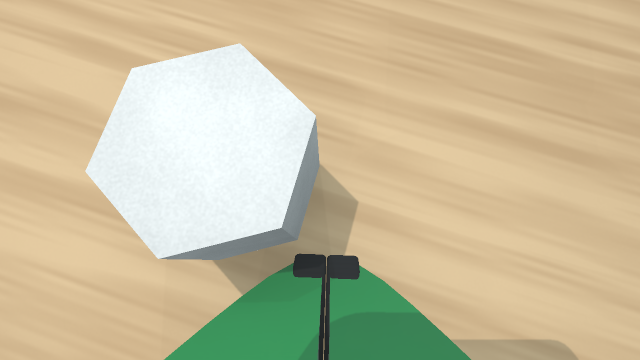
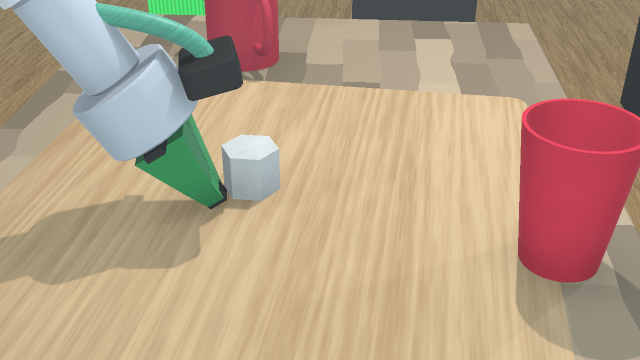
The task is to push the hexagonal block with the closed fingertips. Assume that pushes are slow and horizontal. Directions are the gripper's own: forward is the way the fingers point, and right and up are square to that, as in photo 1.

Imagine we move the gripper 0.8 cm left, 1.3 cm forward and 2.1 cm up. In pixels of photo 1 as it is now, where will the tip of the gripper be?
(301, 191)

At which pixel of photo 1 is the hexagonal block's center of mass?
(228, 167)

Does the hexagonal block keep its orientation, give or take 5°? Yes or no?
No

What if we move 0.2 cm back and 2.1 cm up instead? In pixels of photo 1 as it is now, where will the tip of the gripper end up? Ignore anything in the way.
(328, 210)

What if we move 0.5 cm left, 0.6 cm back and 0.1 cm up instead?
(304, 289)
